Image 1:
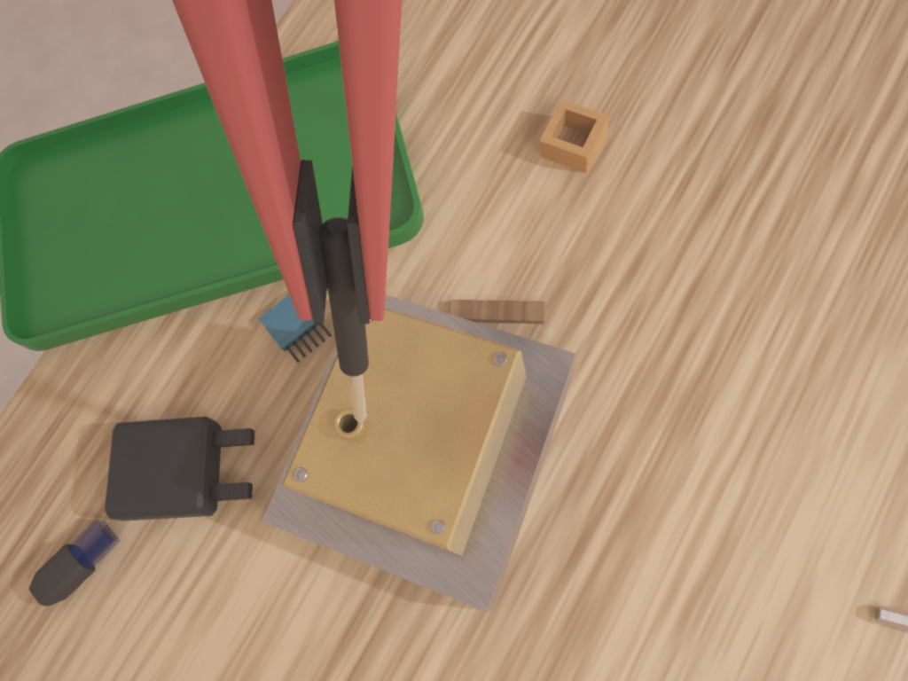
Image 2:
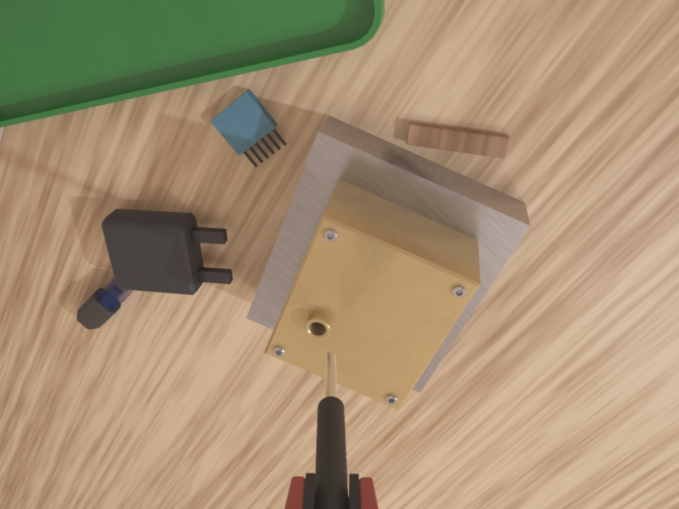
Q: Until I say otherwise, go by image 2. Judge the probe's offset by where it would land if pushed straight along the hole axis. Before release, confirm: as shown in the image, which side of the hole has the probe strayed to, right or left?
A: Right

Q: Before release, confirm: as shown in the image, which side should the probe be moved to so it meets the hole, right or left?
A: Left

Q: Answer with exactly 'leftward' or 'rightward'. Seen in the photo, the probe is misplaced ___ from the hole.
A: rightward

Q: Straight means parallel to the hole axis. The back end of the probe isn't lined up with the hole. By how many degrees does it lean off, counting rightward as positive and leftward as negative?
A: +7°

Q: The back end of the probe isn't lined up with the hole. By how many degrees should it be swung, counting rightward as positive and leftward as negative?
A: -7°

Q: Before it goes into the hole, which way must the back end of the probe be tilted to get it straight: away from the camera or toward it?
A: The back end must be tilted 15° away from the camera.
